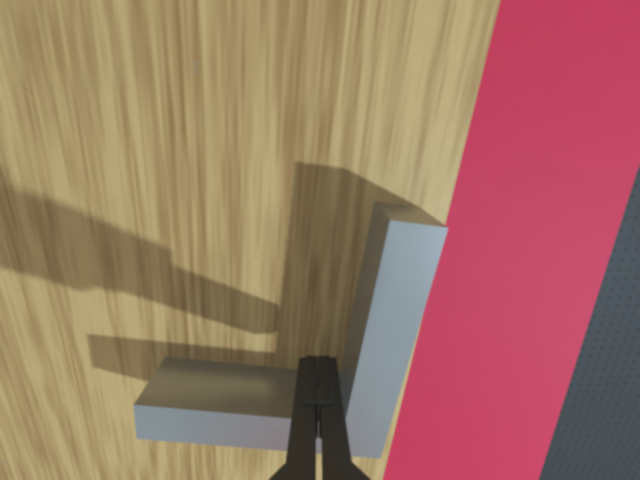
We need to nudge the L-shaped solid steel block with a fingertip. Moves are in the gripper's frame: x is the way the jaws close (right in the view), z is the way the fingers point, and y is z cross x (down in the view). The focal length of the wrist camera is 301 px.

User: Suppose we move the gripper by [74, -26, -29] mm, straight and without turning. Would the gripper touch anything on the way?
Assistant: Yes

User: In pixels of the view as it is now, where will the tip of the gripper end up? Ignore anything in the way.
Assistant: [515, 373]
